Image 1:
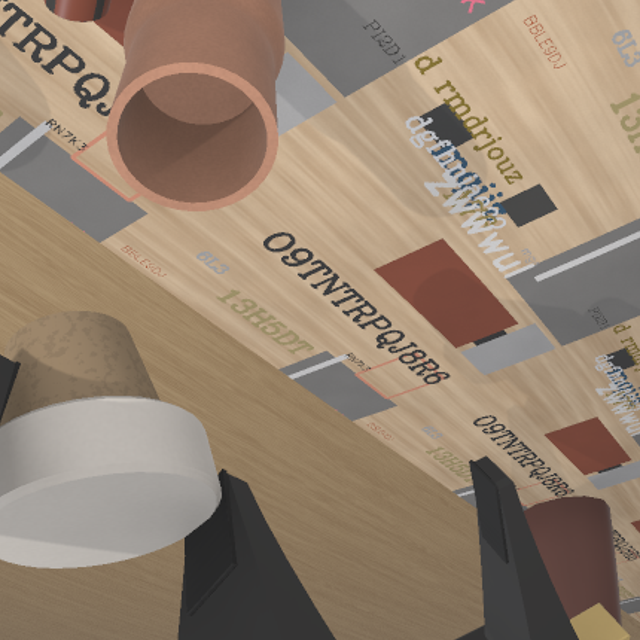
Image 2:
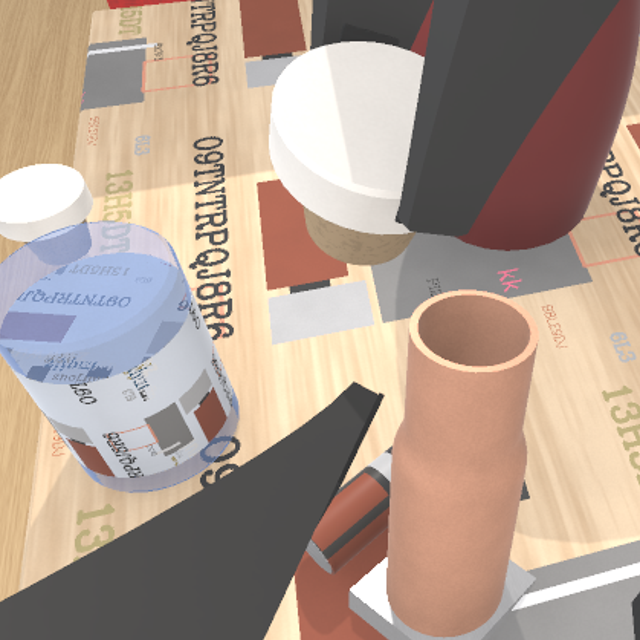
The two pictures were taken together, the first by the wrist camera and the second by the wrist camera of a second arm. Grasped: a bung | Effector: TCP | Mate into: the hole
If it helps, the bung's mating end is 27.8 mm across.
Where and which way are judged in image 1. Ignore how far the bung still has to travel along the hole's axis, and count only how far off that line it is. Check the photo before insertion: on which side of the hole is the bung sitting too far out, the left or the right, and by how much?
The left, 14.3 mm

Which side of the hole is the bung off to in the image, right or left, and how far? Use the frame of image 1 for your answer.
Left, 14.3 mm

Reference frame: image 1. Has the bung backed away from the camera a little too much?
Yes

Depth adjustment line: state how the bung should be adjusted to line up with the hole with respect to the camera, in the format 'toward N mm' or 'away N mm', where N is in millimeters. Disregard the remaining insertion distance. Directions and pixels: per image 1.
toward 25.5 mm

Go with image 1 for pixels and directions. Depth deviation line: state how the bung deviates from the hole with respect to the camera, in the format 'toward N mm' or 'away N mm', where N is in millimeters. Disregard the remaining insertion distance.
away 25.5 mm

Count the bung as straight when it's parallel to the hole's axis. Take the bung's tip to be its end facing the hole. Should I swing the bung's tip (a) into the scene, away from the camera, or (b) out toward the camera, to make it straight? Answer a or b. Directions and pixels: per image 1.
a

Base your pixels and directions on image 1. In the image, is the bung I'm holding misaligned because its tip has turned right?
No

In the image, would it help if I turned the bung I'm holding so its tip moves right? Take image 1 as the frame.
Yes

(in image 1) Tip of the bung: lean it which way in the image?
Right
